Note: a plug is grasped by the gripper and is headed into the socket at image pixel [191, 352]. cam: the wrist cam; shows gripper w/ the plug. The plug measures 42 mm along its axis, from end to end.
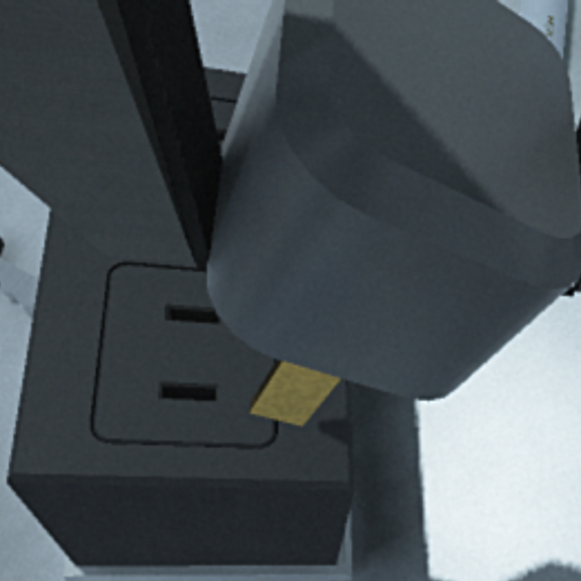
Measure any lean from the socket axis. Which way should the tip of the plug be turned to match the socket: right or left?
Right
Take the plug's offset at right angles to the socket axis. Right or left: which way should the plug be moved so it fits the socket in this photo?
left
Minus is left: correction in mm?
-11 mm
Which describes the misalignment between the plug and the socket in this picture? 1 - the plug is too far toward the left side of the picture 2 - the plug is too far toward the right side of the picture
2
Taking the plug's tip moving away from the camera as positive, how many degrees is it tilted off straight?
4.3°
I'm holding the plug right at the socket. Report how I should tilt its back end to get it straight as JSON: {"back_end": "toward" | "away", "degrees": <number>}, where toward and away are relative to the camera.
{"back_end": "away", "degrees": 4.3}
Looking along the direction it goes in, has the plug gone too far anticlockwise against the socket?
No
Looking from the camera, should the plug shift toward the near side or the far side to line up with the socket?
Far side
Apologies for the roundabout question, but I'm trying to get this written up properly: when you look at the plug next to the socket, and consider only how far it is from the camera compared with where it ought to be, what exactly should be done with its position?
Move it farther from the camera
